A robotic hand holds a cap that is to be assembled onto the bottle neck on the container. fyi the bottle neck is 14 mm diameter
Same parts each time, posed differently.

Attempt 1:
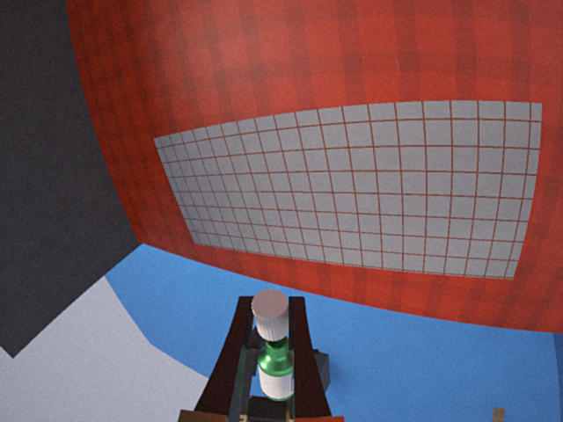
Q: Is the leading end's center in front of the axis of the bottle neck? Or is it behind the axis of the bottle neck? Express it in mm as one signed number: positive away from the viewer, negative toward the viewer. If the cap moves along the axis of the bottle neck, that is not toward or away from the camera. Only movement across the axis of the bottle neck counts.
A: 1
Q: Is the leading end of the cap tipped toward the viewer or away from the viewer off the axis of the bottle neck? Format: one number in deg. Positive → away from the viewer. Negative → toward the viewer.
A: 12
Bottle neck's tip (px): (277, 340)
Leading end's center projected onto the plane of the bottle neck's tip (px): (274, 339)
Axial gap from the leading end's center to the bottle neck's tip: 12 mm

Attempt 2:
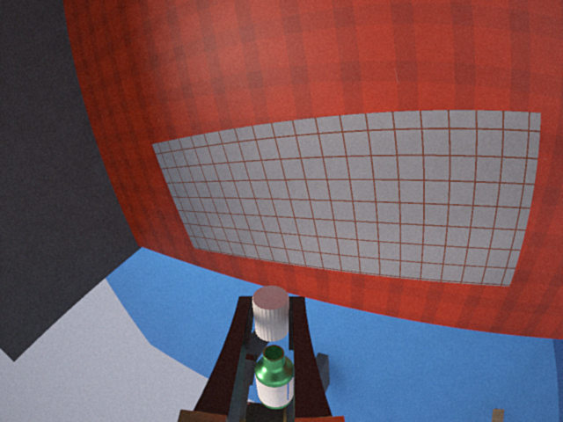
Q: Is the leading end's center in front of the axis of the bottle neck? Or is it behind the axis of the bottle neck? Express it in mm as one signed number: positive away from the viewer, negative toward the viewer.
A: 0
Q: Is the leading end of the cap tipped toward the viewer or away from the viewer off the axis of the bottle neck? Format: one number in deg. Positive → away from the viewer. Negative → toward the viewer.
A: 0
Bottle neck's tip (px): (273, 352)
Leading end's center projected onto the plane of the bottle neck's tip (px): (273, 352)
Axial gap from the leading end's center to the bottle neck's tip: 24 mm

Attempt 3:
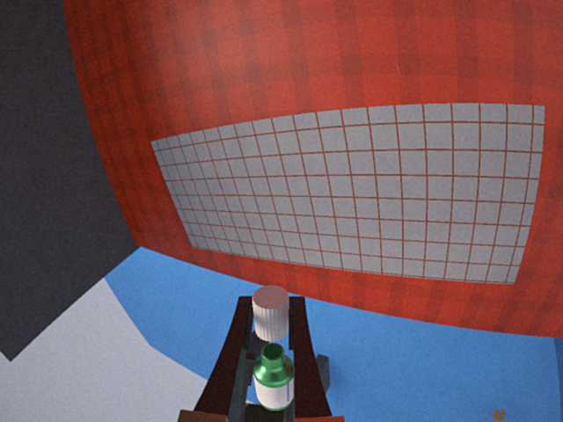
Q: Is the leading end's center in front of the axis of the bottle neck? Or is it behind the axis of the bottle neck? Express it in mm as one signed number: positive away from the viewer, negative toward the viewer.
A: 5
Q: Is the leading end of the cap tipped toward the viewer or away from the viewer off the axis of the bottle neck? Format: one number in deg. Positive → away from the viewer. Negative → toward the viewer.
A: -1
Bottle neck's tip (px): (272, 351)
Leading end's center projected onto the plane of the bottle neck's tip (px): (273, 345)
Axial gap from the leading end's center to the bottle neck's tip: 16 mm
